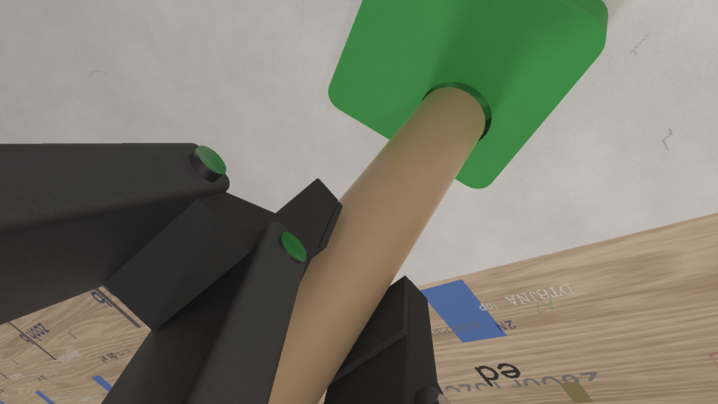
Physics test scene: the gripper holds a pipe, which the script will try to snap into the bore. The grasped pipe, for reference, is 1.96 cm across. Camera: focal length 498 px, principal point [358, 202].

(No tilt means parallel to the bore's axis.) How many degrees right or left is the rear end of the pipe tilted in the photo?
4.8° left.

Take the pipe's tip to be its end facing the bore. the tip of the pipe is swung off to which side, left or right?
right

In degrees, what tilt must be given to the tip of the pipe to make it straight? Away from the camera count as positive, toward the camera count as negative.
+2.0°

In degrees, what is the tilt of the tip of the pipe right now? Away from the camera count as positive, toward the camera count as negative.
-2.0°
